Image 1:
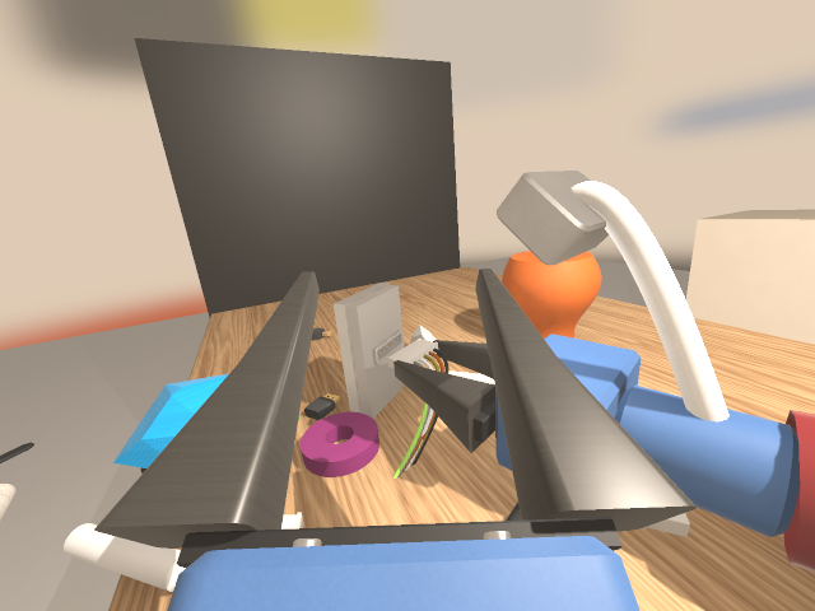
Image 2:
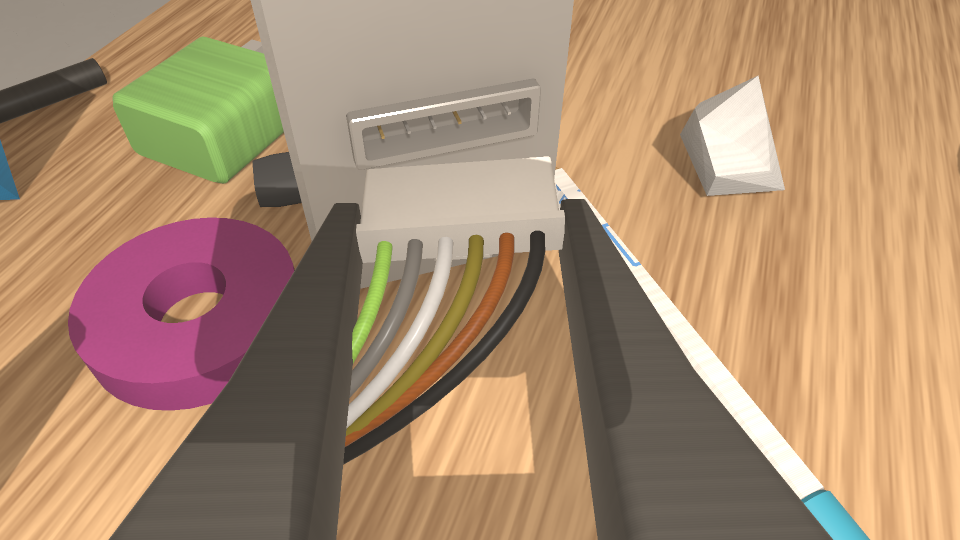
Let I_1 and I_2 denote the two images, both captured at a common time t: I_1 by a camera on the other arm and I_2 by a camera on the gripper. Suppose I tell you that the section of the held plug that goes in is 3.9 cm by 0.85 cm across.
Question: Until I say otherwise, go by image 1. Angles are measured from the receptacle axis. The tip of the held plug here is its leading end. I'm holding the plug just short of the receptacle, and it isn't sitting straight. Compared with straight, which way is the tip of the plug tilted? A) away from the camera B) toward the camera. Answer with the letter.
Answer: A

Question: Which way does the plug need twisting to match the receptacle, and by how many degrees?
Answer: Clockwise, 4°

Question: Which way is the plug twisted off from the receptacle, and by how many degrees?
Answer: Counterclockwise, 4°

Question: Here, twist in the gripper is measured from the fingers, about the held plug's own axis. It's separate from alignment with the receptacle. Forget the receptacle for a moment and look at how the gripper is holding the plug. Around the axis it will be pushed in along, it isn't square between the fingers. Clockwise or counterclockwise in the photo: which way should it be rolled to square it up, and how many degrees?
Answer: clockwise, 4 degrees

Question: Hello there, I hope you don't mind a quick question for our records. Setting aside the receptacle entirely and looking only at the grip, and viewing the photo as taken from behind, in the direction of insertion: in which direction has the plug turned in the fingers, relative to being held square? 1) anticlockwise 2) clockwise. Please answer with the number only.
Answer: 1

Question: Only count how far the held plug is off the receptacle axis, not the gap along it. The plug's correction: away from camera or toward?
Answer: Away from the camera.

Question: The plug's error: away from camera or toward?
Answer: Toward the camera.

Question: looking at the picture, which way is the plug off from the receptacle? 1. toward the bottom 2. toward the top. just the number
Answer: 1

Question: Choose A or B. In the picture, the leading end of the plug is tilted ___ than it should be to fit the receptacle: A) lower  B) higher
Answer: B
